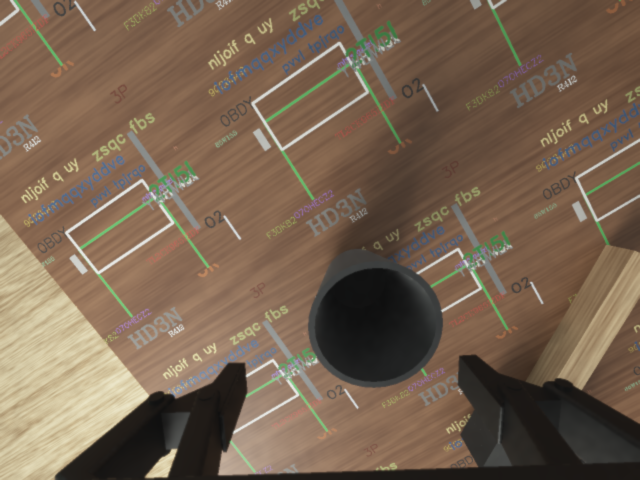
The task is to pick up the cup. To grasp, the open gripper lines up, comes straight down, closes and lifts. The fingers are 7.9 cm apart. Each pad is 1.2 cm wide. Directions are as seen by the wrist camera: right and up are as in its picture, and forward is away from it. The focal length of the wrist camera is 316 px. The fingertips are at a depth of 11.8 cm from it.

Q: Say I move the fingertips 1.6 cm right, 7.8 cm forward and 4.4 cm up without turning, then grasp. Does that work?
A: No.
